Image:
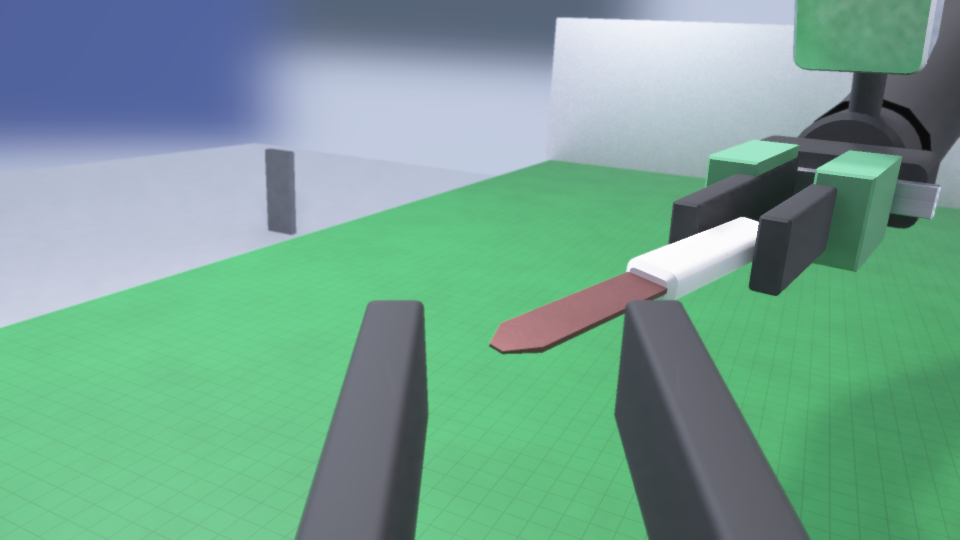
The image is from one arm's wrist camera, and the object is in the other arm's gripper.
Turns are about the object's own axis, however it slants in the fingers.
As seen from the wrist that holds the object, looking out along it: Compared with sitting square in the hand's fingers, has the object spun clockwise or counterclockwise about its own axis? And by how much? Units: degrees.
7° counterclockwise
